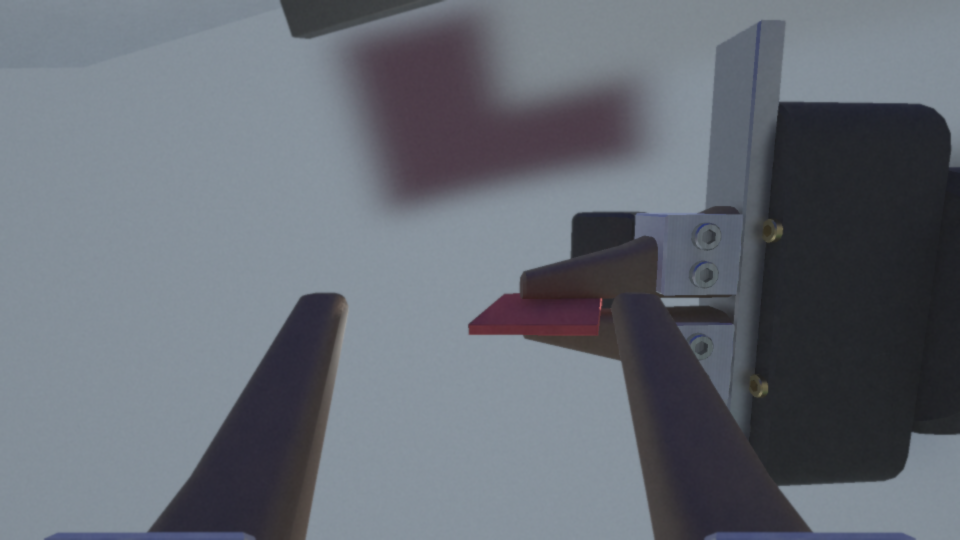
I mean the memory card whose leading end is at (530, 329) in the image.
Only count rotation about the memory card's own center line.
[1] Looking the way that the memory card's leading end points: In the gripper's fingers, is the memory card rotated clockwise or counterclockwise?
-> Clockwise
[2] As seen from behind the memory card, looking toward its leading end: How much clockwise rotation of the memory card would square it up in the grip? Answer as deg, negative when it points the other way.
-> -4
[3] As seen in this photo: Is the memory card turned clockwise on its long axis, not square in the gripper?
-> No
